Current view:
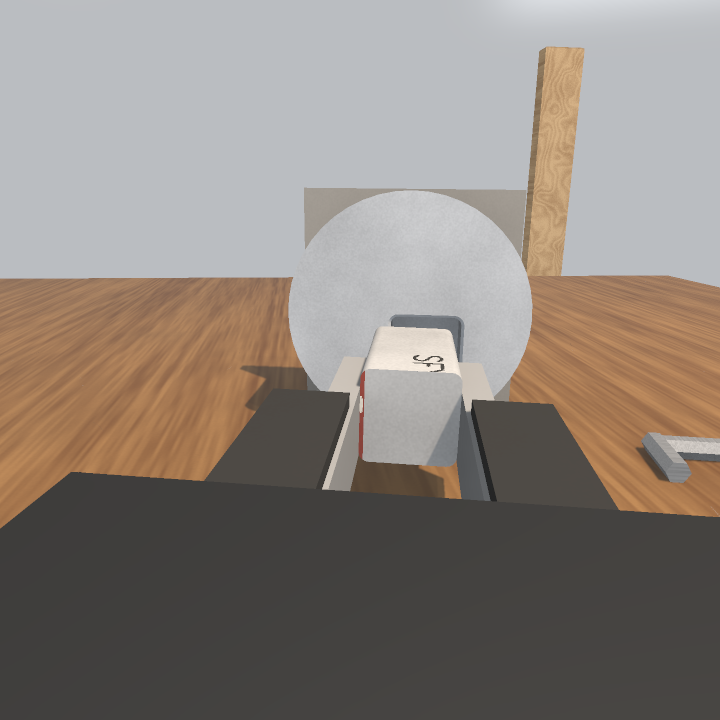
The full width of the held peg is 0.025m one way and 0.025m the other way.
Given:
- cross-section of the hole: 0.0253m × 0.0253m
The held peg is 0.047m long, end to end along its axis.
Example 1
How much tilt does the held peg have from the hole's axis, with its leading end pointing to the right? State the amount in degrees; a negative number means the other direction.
0
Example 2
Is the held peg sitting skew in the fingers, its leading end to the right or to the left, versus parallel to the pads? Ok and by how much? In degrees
0°
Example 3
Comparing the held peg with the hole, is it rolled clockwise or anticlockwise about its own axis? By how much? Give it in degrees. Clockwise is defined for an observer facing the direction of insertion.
1° clockwise
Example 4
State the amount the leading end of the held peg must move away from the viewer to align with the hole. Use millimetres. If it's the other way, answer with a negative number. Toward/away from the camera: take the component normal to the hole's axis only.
+2
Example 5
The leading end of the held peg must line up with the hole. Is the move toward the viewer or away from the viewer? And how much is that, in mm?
2 mm away
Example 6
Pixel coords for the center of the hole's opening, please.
(424, 351)
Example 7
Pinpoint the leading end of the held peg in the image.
(411, 364)
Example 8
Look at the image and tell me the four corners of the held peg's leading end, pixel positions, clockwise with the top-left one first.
(375, 325), (453, 329), (447, 402), (372, 398)
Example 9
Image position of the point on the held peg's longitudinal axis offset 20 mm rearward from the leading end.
(410, 384)
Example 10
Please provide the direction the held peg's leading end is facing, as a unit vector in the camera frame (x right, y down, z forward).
[0.09, -0.27, 0.96]
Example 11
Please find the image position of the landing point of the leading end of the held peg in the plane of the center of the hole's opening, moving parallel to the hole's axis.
(412, 347)
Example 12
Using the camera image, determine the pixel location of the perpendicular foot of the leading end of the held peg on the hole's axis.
(425, 369)
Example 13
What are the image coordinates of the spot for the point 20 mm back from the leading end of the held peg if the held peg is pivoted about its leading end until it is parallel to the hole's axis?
(410, 384)
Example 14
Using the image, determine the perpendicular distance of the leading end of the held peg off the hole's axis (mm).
5
